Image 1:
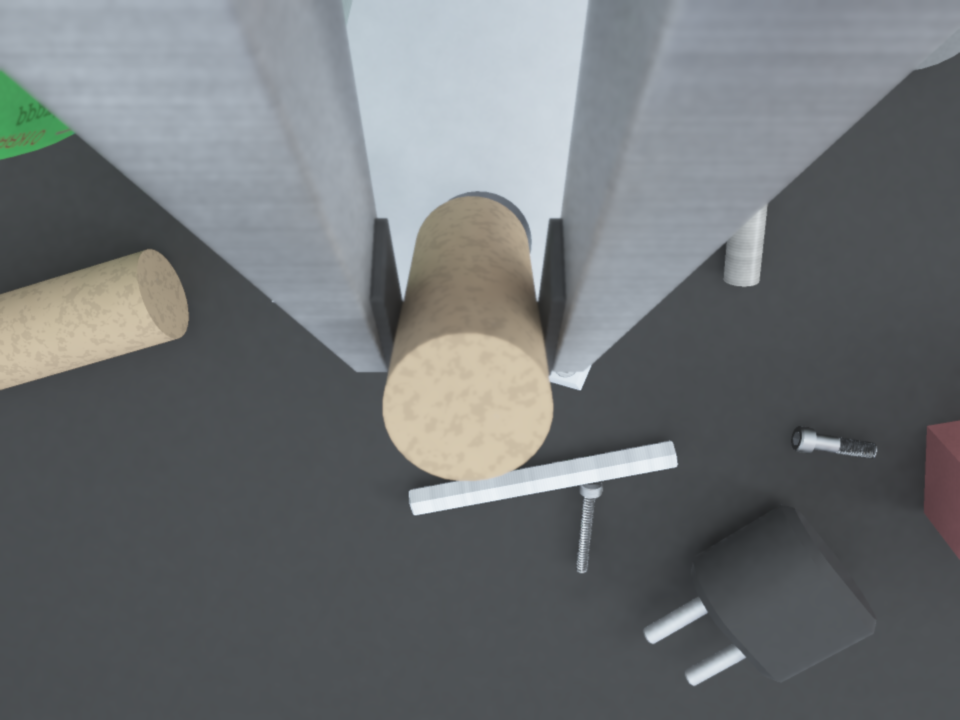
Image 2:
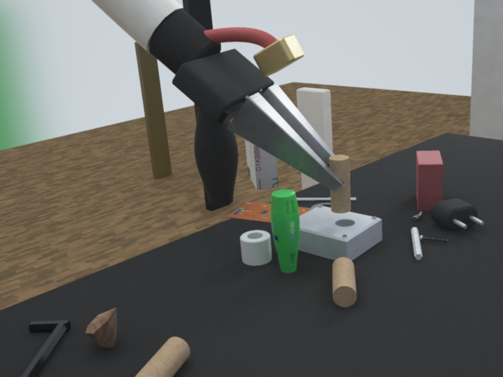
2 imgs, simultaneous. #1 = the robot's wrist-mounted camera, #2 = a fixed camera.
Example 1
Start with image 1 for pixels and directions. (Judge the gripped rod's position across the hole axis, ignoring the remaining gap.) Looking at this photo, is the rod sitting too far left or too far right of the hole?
It's sitting too far left.

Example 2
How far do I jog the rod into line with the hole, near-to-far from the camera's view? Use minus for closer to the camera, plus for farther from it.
+3 mm
